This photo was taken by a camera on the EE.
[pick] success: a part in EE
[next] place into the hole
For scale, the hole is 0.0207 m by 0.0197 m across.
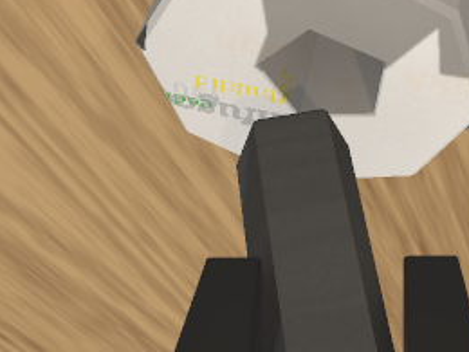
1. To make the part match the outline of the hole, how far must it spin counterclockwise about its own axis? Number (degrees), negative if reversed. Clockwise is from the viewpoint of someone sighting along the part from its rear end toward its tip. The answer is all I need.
-25
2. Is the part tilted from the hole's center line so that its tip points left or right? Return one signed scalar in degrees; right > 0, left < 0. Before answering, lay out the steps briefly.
Tip at (291, 139)
30 mm back along its center line: (324, 328)
If it were straight, that would be at (245, 324)
The difference has a component of 77.7 px right
At about 7.6 px/mm, that's 77.7 / 7.6 = 10.2 mm
Its rear end leans asin(10.2 / 30) = 20° that way, so its tip points left
So: -20
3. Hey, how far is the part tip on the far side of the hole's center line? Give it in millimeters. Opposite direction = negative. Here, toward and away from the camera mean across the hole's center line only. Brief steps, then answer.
Tip at (291, 139), hole at (324, 79)
Gap along the axis ≈ 9.5 mm
Pushed straight in, it lands at (302, 92)
Its miss has a component of 17.4 px away from the camera
Scale that way ≈ 4.05 px/mm
Offset = 17.4 / 4.05 = 4.3 mm
So: 4.3
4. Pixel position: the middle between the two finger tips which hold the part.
(333, 304)
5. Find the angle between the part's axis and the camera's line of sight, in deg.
56°
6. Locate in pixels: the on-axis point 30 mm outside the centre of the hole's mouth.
(286, 246)
